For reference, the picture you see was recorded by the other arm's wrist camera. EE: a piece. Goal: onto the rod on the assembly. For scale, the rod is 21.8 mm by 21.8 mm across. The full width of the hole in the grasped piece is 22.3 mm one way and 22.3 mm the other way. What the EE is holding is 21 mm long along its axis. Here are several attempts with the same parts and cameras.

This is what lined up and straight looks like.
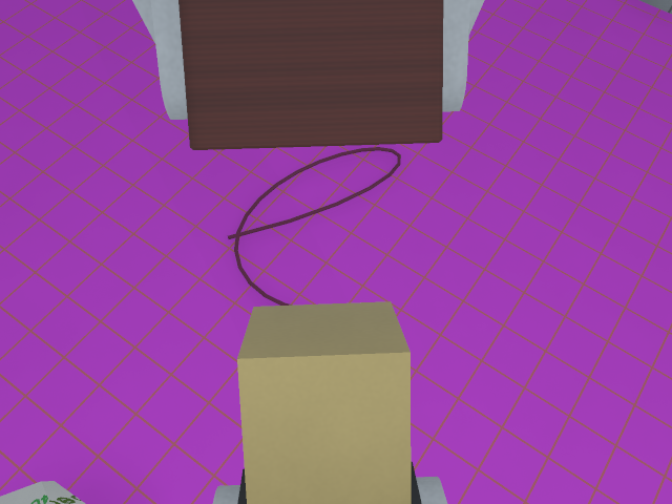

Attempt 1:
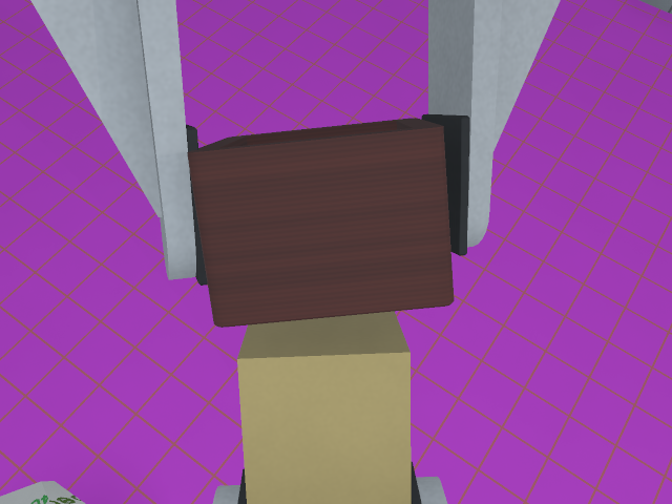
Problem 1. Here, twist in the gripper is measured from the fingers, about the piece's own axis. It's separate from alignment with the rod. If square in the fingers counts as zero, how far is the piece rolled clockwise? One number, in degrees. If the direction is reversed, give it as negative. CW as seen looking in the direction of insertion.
19
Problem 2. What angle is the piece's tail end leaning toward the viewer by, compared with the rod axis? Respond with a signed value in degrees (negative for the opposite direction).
1
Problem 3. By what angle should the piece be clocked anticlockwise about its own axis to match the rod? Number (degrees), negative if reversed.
2
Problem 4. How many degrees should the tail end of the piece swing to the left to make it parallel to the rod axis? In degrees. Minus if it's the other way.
-4
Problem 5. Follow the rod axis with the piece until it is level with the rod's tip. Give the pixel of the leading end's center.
(335, 328)

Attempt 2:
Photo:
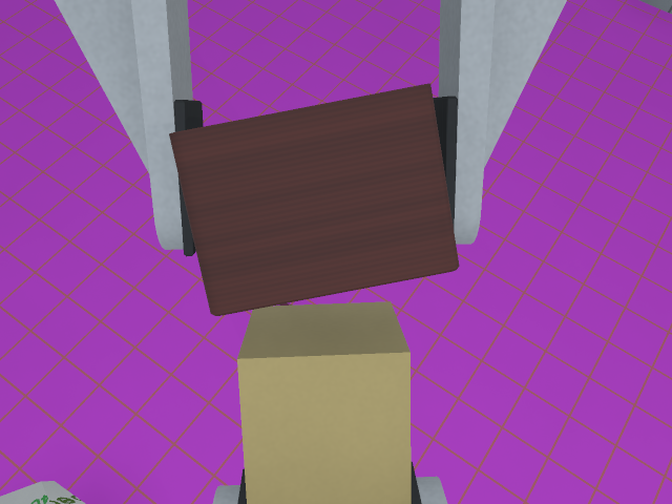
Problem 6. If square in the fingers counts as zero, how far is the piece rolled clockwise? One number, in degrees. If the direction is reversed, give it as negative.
0
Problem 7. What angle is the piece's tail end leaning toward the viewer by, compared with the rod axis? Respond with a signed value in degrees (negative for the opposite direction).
-2
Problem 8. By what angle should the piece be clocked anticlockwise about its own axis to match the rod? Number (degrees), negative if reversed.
0
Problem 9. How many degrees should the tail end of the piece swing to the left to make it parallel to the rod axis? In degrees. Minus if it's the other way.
-9
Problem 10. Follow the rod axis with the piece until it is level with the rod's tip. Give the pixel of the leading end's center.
(334, 335)

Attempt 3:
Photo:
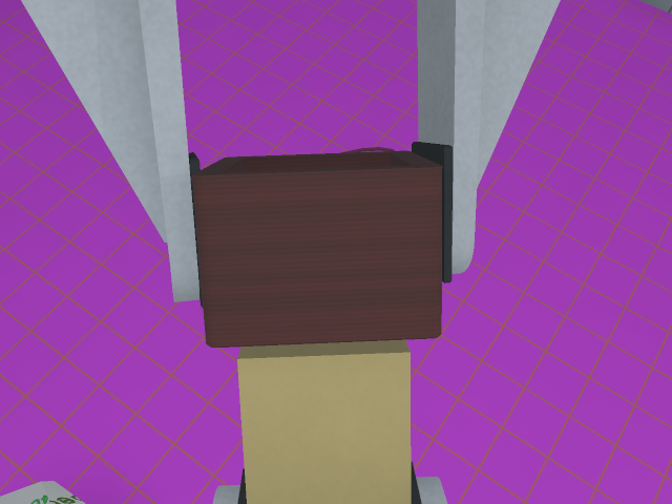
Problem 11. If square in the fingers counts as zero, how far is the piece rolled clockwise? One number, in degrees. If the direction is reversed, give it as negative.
13
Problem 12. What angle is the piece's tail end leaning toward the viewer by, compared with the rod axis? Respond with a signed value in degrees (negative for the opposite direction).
0
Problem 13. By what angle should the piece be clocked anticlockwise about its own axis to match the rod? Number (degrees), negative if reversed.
0
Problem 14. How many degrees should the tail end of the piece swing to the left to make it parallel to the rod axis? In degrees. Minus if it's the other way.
0
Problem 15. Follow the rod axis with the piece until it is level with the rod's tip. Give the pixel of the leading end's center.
(323, 326)

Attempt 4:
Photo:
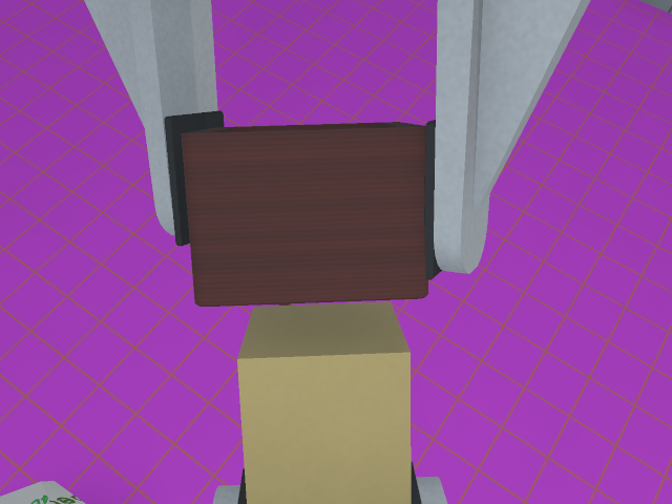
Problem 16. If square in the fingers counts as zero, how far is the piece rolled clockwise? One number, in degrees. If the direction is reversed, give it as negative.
-29
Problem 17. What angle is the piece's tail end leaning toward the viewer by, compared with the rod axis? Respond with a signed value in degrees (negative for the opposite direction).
0
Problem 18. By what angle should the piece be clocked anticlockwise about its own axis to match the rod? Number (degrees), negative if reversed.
0
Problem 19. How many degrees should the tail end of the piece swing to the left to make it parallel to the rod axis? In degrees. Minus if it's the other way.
0
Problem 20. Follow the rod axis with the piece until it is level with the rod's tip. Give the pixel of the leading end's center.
(314, 322)

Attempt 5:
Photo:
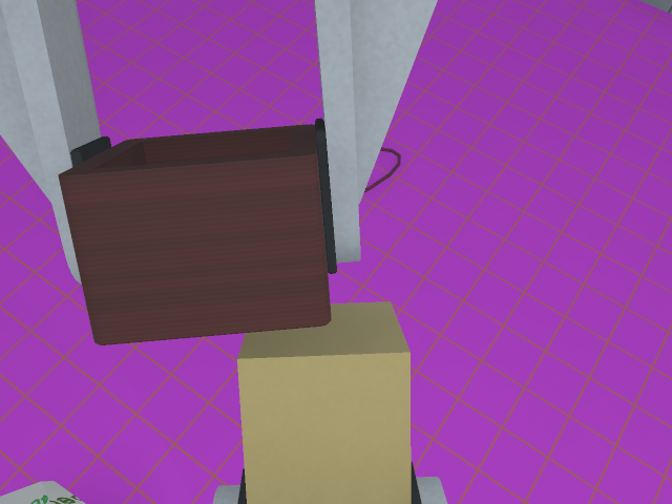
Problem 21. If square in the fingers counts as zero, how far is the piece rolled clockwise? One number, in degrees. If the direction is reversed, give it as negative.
0
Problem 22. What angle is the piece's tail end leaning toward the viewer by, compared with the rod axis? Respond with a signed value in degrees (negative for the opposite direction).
5
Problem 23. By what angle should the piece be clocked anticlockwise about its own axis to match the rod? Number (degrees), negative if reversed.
0
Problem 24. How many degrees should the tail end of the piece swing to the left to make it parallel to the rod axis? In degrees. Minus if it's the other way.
-3
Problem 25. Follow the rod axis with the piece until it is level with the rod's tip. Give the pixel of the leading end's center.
(229, 329)

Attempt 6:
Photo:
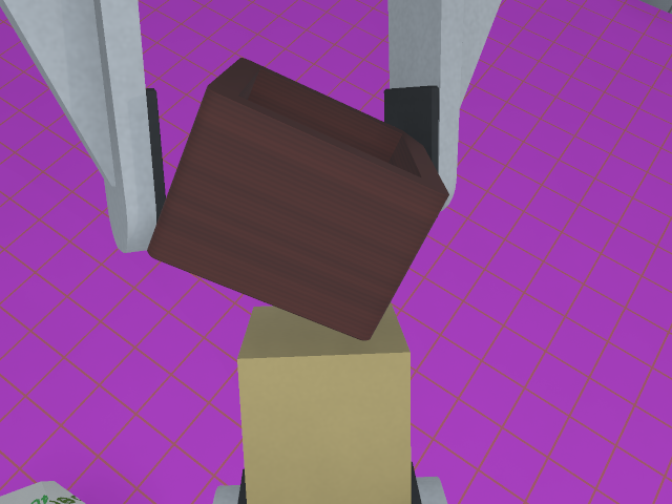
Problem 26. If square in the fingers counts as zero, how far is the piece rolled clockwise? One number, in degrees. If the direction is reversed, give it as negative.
30
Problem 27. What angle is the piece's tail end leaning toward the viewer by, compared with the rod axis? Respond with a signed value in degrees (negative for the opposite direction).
12
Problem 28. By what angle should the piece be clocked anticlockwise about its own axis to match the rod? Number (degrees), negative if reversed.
-1
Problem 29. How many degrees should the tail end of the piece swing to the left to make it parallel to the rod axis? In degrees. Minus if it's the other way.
25
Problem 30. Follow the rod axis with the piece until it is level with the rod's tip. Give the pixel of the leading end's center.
(275, 328)

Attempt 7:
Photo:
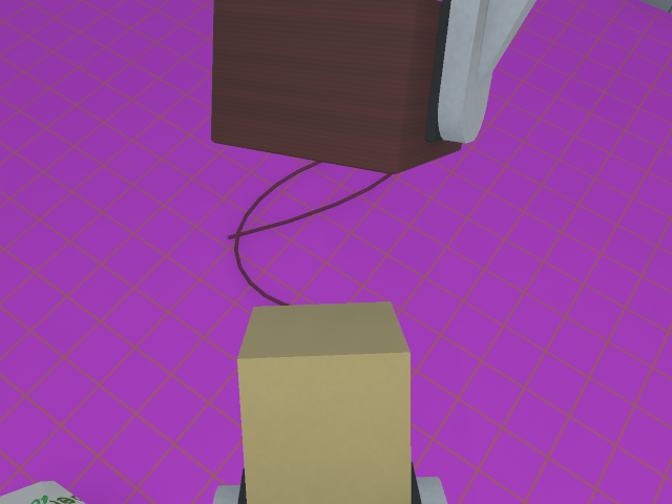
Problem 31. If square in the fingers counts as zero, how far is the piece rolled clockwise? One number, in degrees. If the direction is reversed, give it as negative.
0
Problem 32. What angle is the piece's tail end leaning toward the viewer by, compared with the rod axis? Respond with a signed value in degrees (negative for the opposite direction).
6
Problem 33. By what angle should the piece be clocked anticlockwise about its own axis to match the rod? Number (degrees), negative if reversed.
29
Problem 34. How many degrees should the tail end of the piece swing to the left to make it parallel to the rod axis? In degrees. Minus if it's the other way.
6
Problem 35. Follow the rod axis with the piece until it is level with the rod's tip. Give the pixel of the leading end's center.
(347, 303)
